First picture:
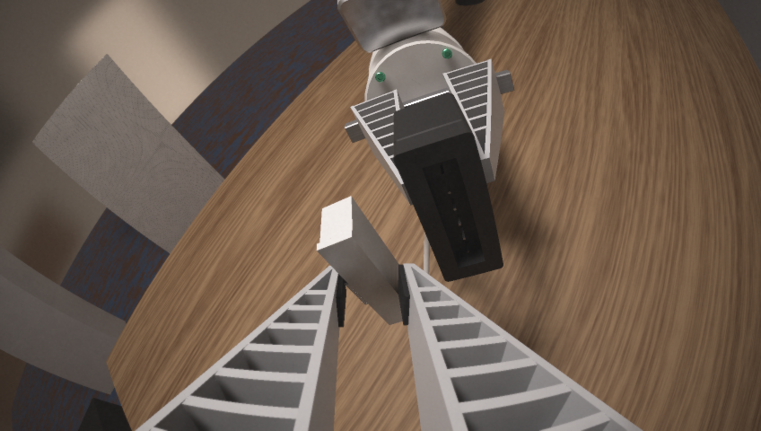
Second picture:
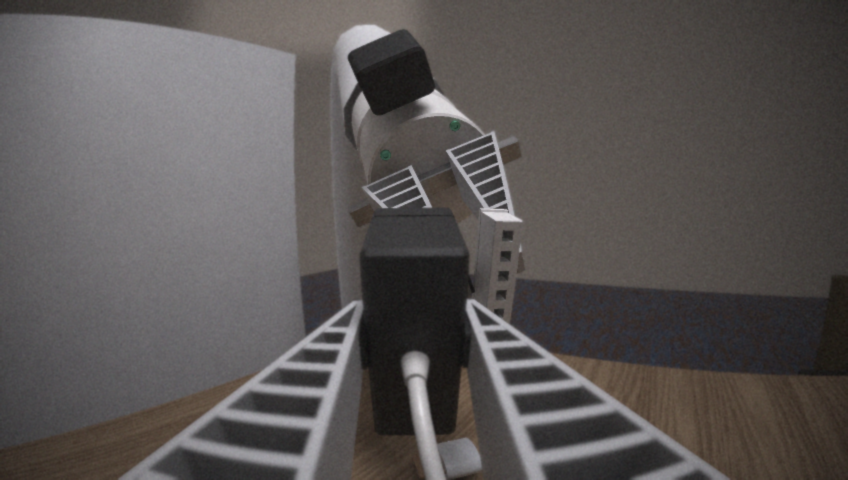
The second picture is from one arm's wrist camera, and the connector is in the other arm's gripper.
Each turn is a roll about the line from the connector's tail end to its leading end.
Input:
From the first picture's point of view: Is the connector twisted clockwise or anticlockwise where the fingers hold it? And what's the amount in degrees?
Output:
anticlockwise, 25 degrees
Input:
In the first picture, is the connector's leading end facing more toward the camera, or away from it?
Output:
away
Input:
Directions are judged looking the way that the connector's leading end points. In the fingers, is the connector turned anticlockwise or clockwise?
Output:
anticlockwise
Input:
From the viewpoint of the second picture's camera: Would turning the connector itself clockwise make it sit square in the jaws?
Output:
no
